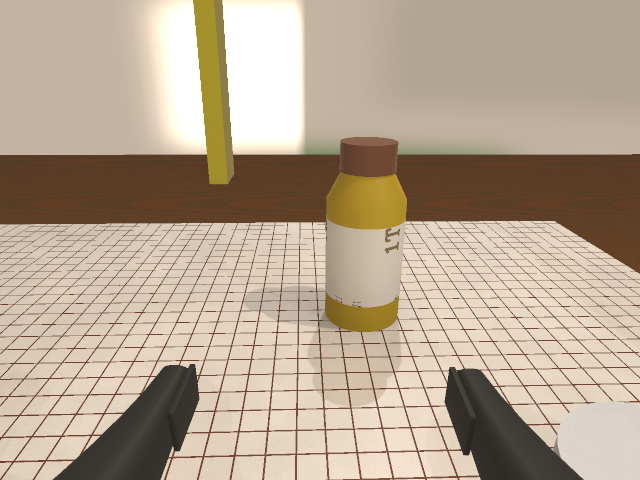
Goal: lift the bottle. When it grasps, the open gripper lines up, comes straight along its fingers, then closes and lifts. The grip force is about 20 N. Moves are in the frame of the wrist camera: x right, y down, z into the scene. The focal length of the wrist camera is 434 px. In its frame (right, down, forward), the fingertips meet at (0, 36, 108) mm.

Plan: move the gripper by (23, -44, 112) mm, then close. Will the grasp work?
Yes.
